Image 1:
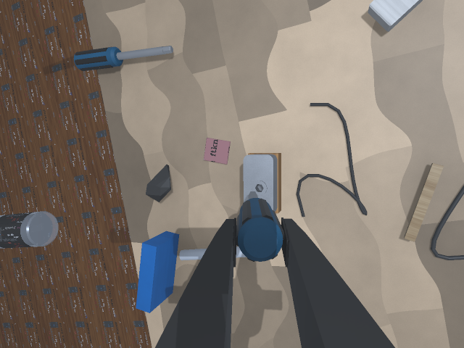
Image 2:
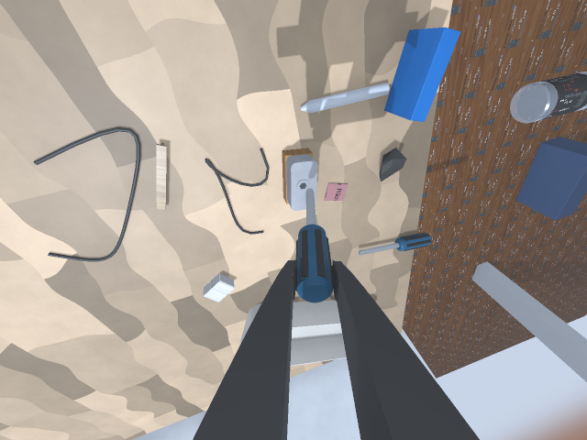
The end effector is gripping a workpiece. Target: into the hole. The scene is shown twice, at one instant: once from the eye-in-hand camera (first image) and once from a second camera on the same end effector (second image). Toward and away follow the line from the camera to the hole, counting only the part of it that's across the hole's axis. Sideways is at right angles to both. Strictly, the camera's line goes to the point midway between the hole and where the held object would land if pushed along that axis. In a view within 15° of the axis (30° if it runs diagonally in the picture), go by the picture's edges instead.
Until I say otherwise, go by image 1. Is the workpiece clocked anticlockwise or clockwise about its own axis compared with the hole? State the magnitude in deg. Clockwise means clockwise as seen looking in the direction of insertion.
Unclear from this view: somewhere between 16° clockwise and 12° anticlockwise. A closer look or another angle would help.

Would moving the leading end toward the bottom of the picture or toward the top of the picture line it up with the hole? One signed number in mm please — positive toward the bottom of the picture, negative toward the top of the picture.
-3.1

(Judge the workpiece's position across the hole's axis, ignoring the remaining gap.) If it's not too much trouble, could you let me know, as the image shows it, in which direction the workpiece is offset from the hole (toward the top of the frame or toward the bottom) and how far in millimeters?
Toward the bottom of the frame, 3.1 mm

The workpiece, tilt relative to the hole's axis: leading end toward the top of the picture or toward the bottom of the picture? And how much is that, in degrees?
9° up

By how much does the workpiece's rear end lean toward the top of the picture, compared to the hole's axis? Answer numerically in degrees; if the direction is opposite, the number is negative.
-9

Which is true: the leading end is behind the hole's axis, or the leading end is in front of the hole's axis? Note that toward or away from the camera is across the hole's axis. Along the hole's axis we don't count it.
Behind

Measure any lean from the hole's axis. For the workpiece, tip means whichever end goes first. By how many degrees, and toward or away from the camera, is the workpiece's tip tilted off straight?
14 degrees, away from the camera.
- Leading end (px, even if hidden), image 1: (252, 195)
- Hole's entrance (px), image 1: (259, 188)
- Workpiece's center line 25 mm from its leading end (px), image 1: (253, 200)
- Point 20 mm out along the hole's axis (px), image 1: (254, 190)
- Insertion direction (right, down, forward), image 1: [0.32, -0.08, 0.95]
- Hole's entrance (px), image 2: (303, 186)
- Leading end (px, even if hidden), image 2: (309, 191)
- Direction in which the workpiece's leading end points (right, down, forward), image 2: [0.02, -0.57, 0.82]
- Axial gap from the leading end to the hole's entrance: 21.8 mm
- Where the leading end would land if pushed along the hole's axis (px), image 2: (303, 182)
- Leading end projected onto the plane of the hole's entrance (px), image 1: (258, 192)

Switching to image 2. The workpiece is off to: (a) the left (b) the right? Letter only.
b

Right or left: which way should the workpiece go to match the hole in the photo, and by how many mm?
Left, 2.9 mm

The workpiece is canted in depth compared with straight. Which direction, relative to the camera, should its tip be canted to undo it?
Toward the camera

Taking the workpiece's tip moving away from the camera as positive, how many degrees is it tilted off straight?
9°

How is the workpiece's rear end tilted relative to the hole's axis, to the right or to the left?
Left

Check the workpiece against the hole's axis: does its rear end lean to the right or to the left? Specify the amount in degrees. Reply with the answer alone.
14° left
